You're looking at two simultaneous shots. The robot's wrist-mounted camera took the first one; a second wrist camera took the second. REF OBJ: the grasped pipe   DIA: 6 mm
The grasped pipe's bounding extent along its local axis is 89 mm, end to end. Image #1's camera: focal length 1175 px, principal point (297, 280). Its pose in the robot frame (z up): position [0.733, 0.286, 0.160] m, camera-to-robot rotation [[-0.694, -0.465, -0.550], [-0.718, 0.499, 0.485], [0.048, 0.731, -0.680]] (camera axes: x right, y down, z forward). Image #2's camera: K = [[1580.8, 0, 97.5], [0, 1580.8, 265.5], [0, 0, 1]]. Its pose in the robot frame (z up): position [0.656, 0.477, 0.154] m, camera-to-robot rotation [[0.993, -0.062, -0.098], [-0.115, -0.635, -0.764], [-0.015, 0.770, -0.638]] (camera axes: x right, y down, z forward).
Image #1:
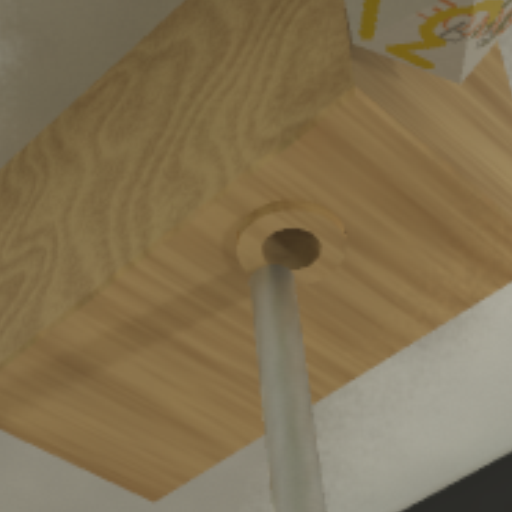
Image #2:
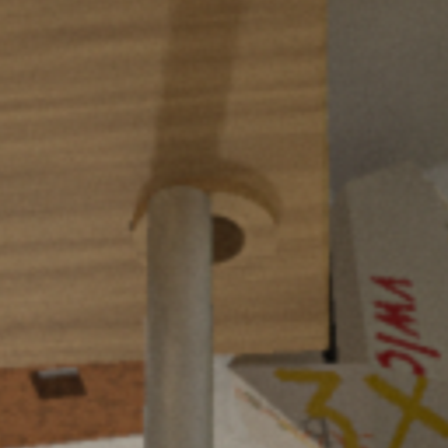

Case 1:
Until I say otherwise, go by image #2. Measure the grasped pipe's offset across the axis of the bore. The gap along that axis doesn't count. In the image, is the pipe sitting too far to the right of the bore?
No

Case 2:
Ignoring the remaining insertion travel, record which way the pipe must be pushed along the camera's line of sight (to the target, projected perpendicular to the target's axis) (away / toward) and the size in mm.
Away, 6 mm

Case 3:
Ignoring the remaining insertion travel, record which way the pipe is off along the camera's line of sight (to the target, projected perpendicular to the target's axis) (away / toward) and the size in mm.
Toward, 6 mm

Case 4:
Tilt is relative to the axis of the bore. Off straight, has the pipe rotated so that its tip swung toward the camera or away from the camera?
Toward the camera

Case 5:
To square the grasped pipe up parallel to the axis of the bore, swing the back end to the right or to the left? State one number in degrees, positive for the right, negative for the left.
1

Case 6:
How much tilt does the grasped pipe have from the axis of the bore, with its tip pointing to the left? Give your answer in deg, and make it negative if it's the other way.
-1

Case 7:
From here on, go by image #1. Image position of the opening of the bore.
(291, 249)

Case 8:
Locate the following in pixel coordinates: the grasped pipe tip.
(271, 280)

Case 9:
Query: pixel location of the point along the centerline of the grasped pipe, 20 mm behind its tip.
(286, 398)

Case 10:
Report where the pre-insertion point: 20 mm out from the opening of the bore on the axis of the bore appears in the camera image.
(299, 370)

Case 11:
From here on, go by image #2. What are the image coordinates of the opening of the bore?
(205, 240)

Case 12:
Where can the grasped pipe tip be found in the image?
(179, 206)

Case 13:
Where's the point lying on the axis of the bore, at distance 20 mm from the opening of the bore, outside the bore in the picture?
(211, 410)

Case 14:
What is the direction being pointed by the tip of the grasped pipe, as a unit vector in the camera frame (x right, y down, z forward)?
[0.03, -0.80, 0.60]

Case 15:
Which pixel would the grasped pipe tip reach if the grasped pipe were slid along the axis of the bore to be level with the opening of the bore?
(179, 203)

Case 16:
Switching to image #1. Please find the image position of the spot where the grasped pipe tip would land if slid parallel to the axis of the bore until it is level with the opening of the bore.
(271, 278)

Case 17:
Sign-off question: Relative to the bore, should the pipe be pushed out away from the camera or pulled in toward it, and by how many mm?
In toward the camera, 5 mm
